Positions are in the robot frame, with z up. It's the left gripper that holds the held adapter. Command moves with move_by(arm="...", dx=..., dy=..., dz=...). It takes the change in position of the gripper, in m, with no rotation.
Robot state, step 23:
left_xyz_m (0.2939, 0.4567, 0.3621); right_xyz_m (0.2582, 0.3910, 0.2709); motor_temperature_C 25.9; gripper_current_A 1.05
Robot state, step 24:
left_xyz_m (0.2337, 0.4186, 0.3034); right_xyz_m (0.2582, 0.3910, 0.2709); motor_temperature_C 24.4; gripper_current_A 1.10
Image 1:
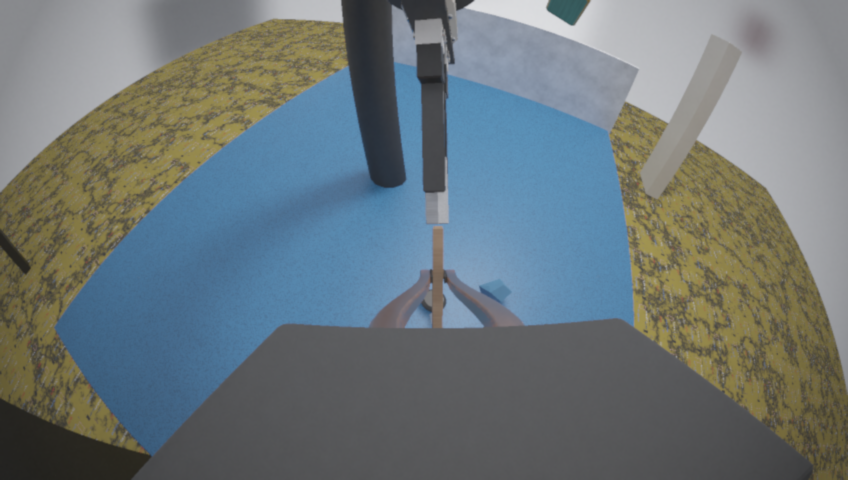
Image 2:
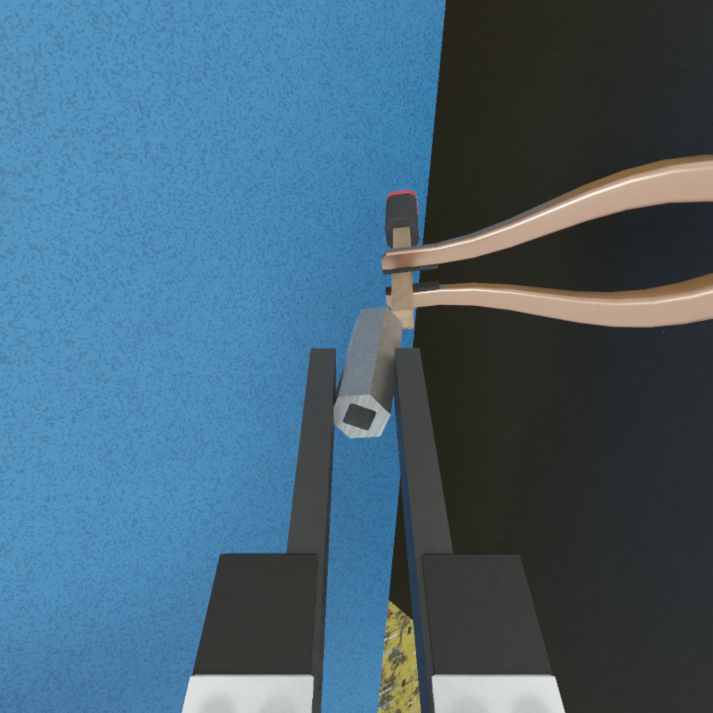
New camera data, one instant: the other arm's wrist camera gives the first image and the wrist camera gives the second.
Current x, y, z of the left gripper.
(0.2337, 0.4186, 0.3034)
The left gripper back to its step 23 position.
move_by(arm="left", dx=0.0602, dy=0.0381, dz=0.0587)
